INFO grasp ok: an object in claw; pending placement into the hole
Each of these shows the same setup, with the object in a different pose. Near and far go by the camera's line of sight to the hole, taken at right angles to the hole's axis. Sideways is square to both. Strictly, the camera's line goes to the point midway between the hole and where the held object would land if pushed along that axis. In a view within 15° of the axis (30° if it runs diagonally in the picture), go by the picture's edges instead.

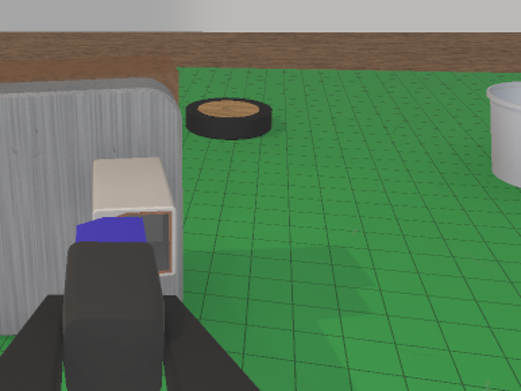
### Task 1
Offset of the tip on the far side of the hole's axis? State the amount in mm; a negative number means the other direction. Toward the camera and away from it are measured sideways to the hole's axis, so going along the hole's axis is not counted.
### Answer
-1

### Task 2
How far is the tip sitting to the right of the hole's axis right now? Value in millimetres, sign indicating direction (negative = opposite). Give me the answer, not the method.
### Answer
-6

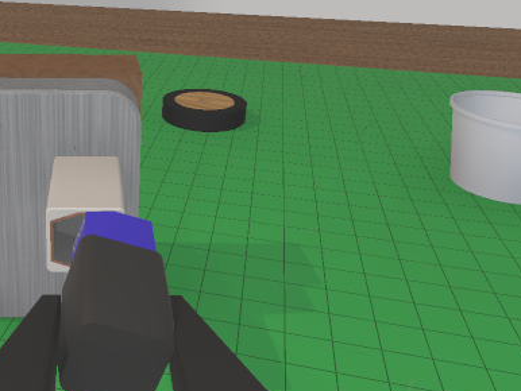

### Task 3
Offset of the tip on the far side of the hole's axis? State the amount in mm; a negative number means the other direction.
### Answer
-6

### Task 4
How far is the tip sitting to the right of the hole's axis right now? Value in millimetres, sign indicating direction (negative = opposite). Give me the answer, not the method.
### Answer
6

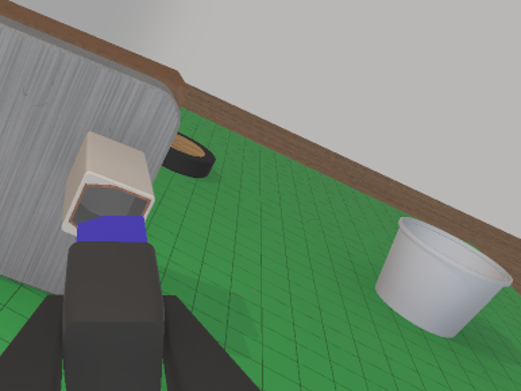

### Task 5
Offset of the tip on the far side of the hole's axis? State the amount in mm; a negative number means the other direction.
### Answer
0

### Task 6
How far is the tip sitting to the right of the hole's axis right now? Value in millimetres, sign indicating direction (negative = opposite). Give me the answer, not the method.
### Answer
0

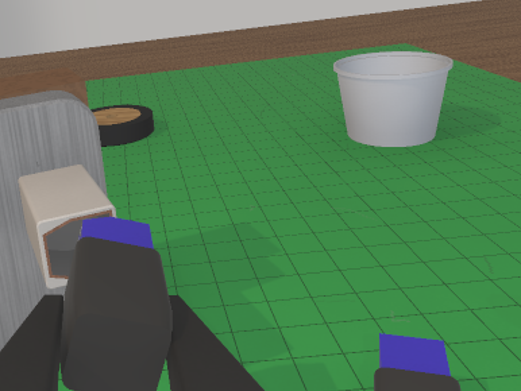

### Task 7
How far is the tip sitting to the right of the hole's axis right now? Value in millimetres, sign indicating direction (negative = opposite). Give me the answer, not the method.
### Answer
6

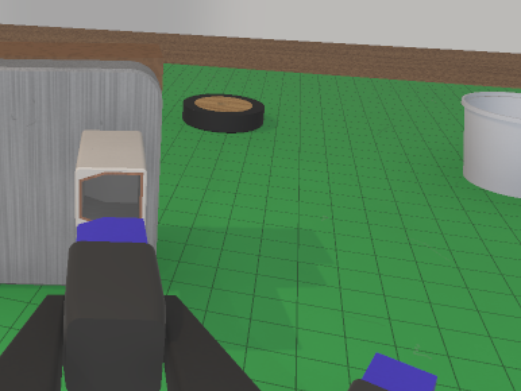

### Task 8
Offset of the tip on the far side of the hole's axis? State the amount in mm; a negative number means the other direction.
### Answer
0

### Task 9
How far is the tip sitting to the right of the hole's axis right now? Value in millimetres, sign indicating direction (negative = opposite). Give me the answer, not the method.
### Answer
0

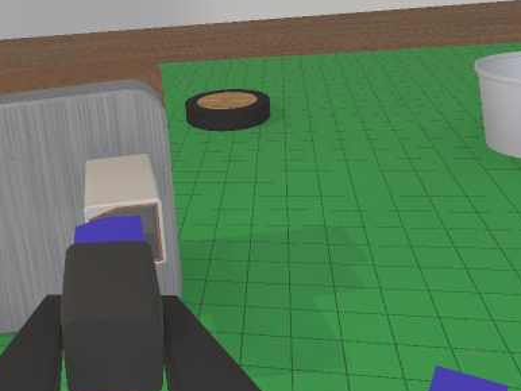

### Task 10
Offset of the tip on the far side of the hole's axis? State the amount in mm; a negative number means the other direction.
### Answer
-3

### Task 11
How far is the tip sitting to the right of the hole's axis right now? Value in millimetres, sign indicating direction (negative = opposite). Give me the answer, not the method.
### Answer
-4

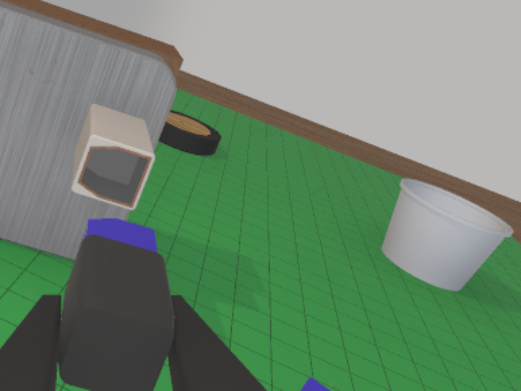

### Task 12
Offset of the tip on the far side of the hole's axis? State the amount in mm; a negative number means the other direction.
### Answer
5

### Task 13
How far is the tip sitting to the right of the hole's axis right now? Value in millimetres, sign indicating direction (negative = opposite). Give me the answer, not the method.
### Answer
-1

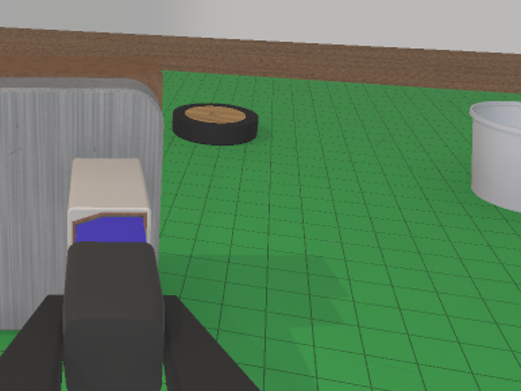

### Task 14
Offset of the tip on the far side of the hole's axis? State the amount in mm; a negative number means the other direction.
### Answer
0

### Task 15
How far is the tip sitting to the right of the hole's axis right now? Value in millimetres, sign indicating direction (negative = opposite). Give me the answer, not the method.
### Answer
0
